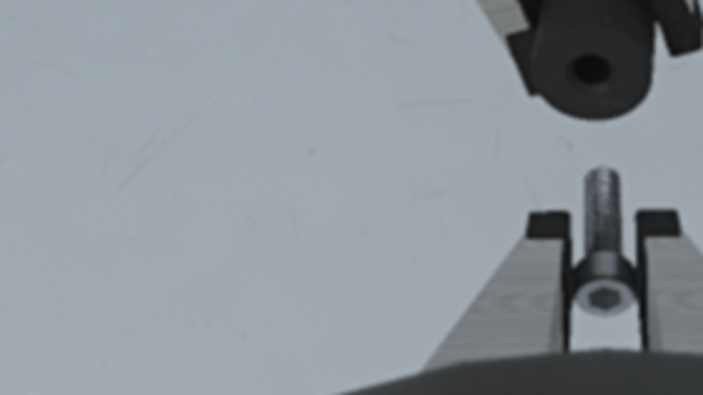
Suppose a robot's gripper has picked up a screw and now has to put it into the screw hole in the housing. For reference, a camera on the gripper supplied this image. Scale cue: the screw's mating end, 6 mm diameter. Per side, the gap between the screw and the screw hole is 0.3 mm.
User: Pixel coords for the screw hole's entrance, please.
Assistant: (591, 74)
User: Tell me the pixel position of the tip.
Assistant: (602, 178)
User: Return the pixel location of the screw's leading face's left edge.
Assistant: (584, 177)
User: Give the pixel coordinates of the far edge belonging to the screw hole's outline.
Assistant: (589, 89)
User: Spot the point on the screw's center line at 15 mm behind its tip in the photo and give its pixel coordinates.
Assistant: (603, 248)
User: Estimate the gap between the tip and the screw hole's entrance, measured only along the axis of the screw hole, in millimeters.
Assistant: 25.2
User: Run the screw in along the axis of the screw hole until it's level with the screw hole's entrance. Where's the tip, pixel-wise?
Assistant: (613, 78)
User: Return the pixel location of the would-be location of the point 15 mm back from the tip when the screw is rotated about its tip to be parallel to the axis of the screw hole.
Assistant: (594, 248)
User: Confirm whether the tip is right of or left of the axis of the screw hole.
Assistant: right
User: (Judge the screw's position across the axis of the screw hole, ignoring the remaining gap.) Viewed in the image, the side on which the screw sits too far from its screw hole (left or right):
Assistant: Right
